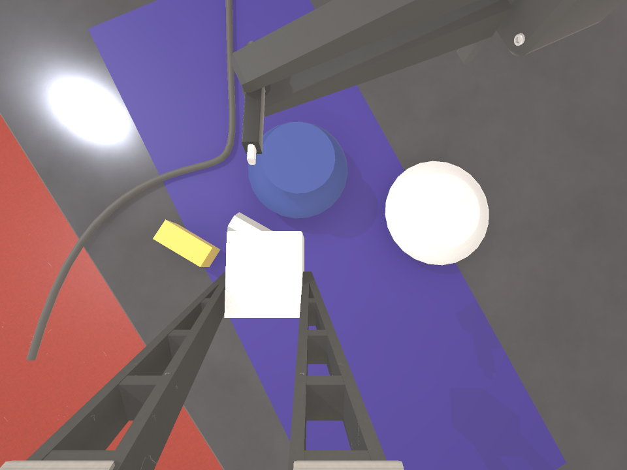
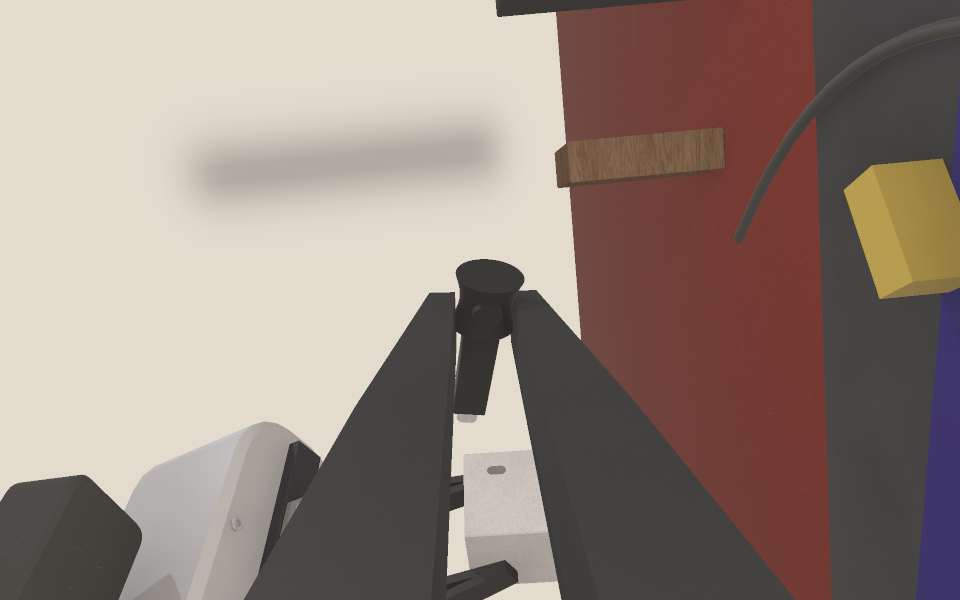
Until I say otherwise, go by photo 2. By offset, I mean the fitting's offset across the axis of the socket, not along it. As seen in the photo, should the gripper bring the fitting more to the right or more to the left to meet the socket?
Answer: It should bring it more to the right.
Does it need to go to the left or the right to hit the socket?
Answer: right
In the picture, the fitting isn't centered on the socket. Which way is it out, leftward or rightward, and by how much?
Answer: Leftward, 7 mm
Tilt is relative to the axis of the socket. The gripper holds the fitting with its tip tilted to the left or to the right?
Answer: The tip is tilted to the left.
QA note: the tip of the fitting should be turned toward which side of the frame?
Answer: Right
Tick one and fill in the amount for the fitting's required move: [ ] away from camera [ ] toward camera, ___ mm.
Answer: Away from camera, 1 mm
